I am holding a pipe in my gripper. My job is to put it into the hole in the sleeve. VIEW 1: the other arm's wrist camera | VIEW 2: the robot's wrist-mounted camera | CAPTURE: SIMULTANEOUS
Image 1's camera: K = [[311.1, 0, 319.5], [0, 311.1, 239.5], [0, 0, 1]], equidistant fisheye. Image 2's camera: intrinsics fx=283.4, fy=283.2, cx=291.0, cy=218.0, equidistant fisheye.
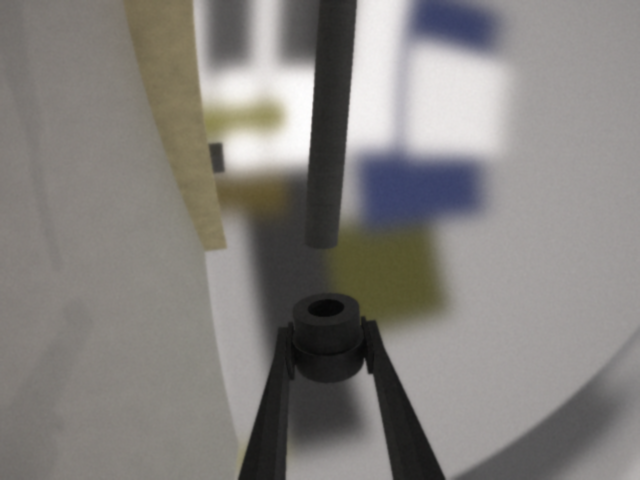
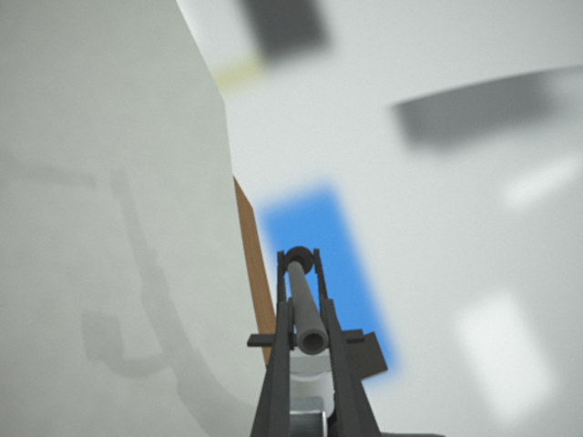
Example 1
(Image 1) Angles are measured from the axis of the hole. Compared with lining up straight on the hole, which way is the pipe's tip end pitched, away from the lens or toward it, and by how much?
Away from the lens, 6°
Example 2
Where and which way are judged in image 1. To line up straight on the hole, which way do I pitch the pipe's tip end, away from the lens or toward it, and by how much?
Toward the lens, 6°
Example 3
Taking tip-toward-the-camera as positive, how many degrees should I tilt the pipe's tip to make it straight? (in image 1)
6 degrees
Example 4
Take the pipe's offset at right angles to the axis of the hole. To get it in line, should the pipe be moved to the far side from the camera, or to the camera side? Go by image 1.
To the far side from the camera, 2 mm.
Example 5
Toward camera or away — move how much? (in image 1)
2 mm away from the camera.
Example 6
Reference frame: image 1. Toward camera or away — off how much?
2 mm toward the camera.
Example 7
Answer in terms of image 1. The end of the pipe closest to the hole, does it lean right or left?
It leans left.
